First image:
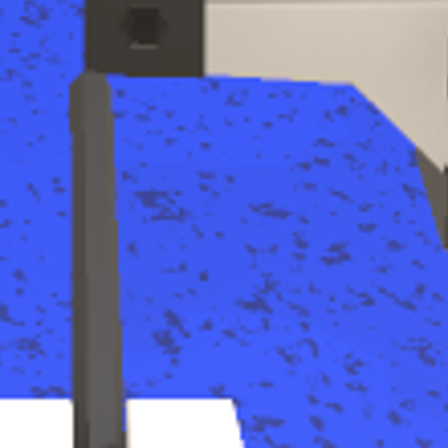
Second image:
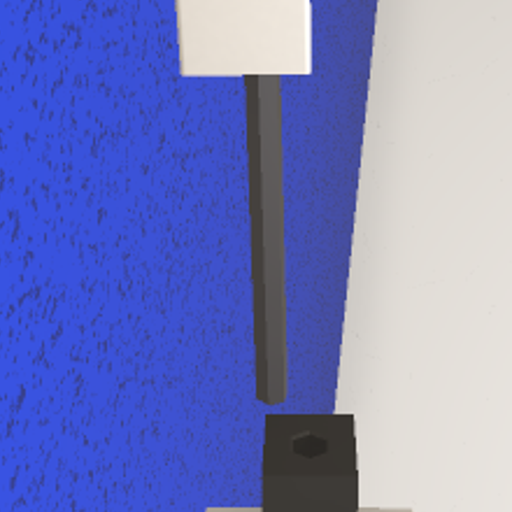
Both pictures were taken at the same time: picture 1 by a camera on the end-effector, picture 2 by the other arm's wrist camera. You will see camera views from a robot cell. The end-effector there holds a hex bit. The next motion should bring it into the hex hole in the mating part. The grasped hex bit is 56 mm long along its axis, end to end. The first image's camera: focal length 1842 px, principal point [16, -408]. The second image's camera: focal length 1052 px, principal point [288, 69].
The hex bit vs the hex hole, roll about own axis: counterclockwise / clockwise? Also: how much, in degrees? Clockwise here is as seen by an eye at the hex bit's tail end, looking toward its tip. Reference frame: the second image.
Clockwise, 11 degrees
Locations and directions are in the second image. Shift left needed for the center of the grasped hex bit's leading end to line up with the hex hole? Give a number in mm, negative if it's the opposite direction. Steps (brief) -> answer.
Tip at [272, 396], hex hole at [309, 443]
Gap along the axis ≈ 2.5 mm
Pushed straight in, it lands at [272, 418]
Its miss has a component of 37.1 px left
Scale that way ≈ 10.24 px/mm
Offset = 37.1 / 10.24 = 3.6 mm
Answer: -3.6
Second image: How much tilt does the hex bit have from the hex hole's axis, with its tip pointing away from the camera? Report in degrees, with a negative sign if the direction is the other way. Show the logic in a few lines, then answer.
If it were straight, the hex bit would be seen about 56° from end-on
It's seen about 52° from end-on
Its tail end leans 56 - 52 = 4° closer to the camera, so its tip points farther from the camera
Answer: +4
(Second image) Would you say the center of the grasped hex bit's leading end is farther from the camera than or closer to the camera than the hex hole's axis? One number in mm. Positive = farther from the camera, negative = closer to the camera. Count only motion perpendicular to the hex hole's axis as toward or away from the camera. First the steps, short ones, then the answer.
The second image: tip at [272, 396], hex hole at [309, 443]
The first image: tip at [91, 86], hex hole at [143, 27]
Let g be the gap along the axis, d the offset away from the second image's camera, and s the offset to the right in the second image
s ≈ -3.6 mm
In the second image it looks 4.4 mm out along the axis: 0.81 g + 0.59 d + 0.01 s = 4.4
In the first image it looks -3.8 mm across the axis (right is positive): -1.0 d - 0.08 s = -3.8
Solving: g = 2.5 mm, d = 4.1 mm
Answer: +4.1
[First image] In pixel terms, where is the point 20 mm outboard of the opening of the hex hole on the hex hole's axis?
[134, 189]
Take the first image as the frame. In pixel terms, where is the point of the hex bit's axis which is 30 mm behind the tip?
[96, 369]
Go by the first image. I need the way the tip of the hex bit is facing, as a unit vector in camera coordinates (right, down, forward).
[0.03, -0.33, 0.94]
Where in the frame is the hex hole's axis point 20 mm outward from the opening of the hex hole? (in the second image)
[309, 253]
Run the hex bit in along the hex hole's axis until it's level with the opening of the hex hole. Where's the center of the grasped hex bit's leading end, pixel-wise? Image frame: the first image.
[92, 67]
